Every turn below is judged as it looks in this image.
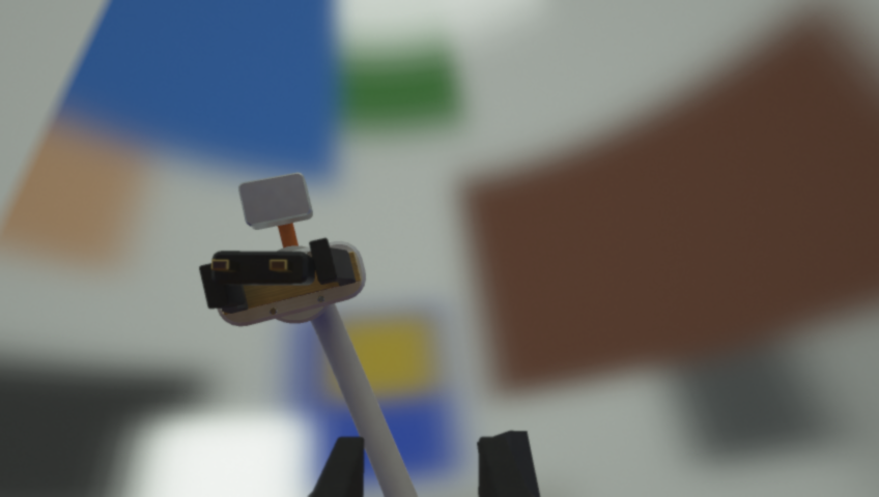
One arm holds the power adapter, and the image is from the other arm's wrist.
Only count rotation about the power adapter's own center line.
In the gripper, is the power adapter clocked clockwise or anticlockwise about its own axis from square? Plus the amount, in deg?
14° clockwise
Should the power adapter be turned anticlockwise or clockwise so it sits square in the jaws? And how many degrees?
14° anticlockwise
